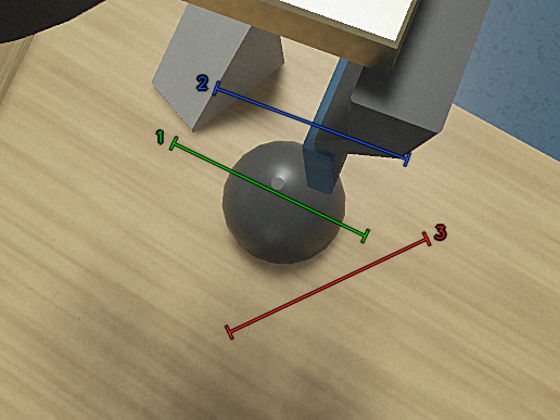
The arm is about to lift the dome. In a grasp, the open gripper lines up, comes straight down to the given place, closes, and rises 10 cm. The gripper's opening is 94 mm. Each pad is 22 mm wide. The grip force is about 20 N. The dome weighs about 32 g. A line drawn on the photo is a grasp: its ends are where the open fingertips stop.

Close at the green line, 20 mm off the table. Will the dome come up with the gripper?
No.
